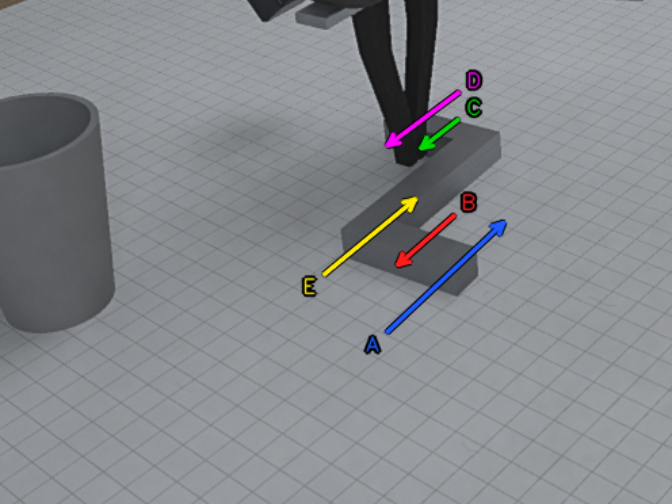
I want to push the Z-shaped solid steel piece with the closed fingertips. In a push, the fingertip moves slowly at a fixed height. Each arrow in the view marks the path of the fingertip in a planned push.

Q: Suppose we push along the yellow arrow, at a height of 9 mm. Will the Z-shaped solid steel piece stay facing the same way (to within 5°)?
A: Yes.
